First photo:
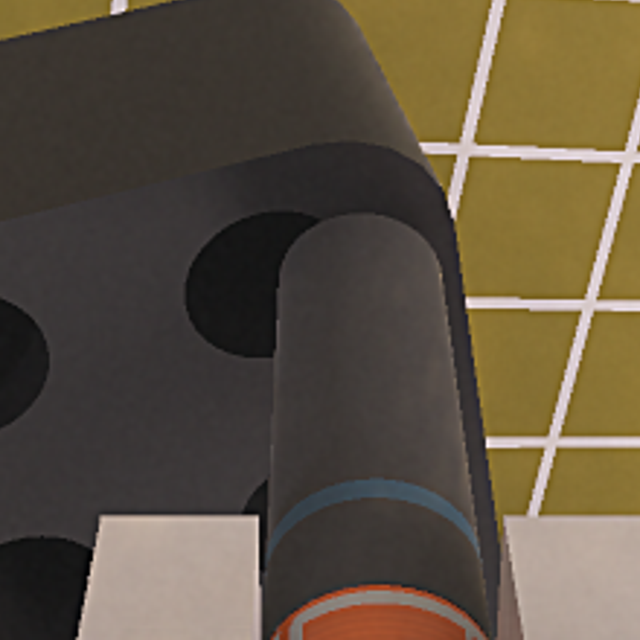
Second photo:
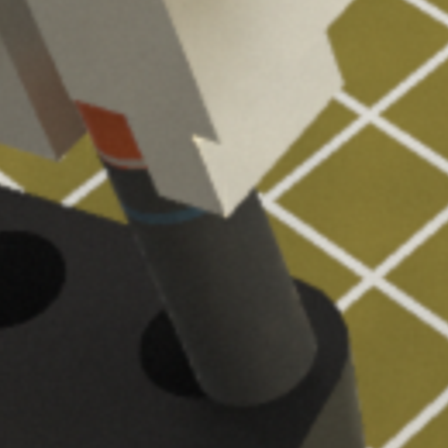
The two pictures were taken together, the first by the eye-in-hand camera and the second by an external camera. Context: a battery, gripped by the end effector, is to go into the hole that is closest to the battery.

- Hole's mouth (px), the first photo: x=271, y=285
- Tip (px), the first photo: x=360, y=280
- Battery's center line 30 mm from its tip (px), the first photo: x=373, y=564
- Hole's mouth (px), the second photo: x=203, y=345
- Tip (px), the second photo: x=257, y=361
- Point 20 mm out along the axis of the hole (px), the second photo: x=179, y=236
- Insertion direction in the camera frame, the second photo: [0.05, 0.66, 0.75]
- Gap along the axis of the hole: 1.4 mm
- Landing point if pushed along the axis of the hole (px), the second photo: x=259, y=368
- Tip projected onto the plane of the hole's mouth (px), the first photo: x=356, y=270
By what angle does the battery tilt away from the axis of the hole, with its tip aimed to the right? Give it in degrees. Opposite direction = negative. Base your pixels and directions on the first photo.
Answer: 11
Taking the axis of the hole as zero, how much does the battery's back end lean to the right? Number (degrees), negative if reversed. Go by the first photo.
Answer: -11
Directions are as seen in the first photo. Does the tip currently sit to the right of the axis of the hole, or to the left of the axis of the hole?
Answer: Right
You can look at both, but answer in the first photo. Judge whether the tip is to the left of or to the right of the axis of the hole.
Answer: Right
